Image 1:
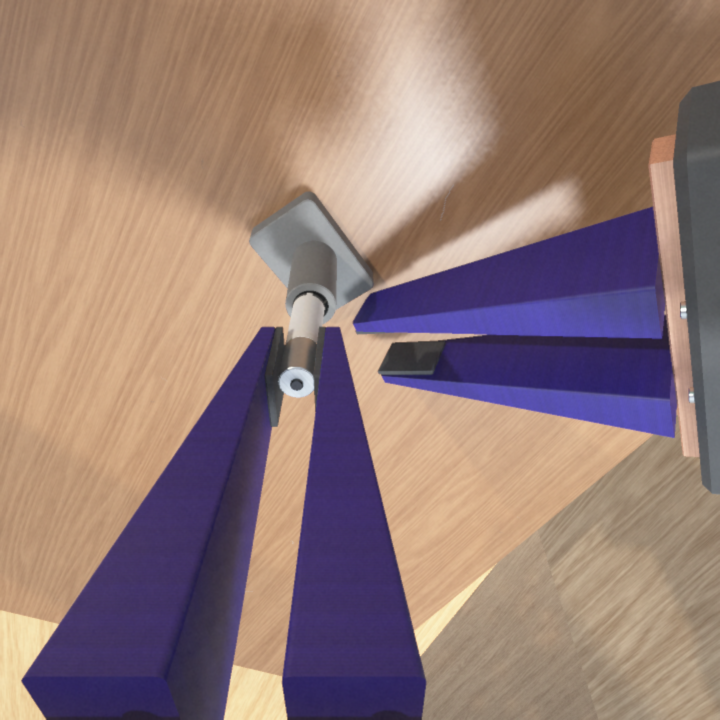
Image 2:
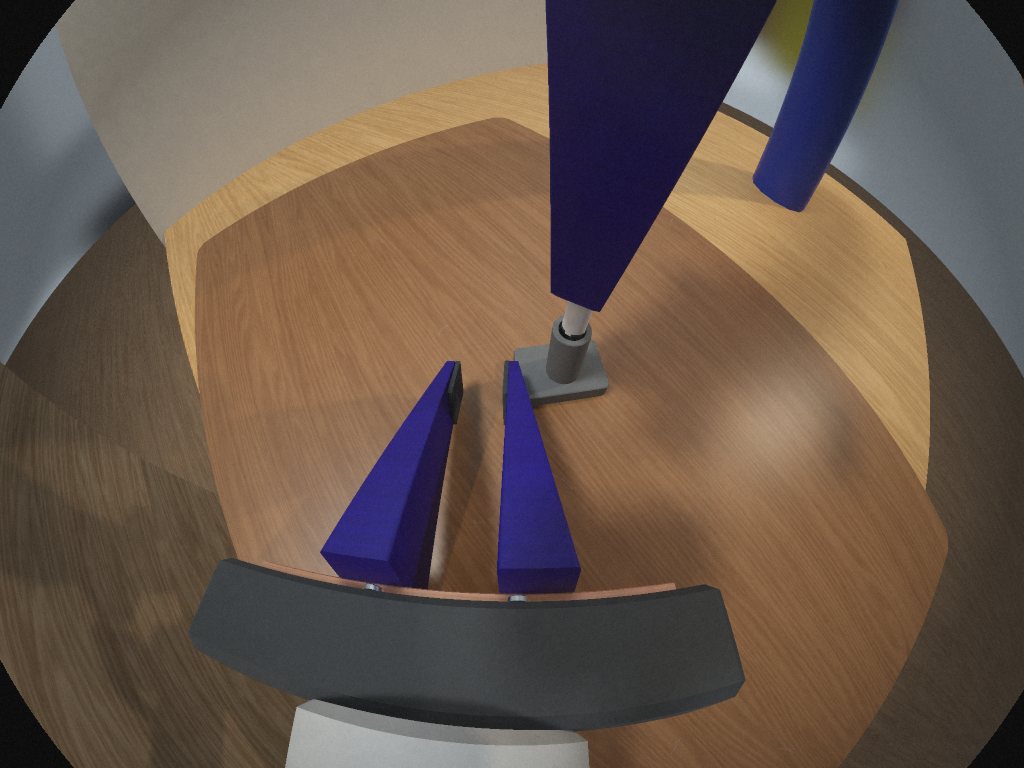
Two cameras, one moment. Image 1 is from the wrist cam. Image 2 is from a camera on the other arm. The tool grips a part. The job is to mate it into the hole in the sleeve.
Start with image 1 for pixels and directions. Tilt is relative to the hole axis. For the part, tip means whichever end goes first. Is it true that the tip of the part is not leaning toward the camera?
Yes
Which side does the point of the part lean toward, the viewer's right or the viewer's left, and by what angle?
The viewer's right, 2°
